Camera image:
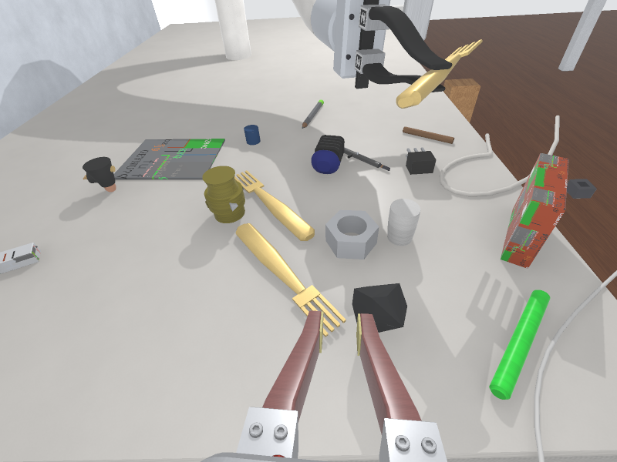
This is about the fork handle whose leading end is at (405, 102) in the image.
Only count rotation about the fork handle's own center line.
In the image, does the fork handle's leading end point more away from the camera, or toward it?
Toward
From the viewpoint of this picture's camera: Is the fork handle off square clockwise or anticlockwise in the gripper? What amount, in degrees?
Anticlockwise, 29 deg
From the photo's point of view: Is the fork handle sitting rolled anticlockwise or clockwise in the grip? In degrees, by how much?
Anticlockwise, 29 deg
